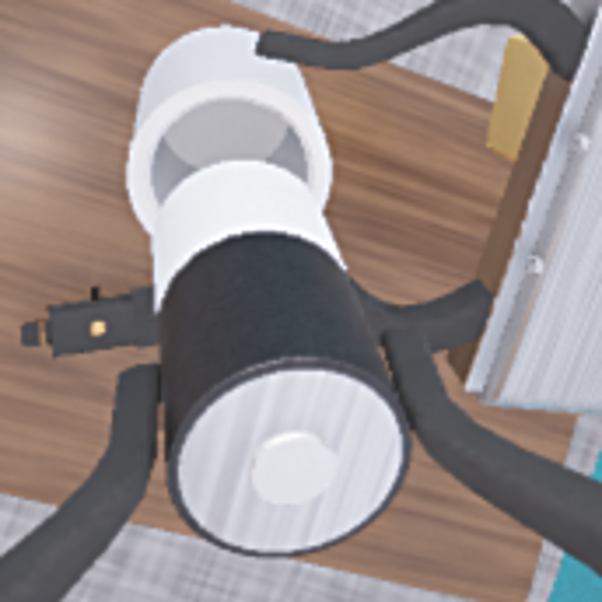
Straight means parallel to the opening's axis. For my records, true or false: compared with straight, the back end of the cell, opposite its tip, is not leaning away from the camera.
False
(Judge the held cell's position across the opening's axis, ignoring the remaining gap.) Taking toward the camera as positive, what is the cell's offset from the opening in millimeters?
-3.6 mm
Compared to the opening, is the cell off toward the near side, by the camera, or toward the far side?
Toward the far side, 3.6 mm.
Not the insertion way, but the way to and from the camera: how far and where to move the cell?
3.6 mm closer to the camera
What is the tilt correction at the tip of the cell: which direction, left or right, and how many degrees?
Right, 4°
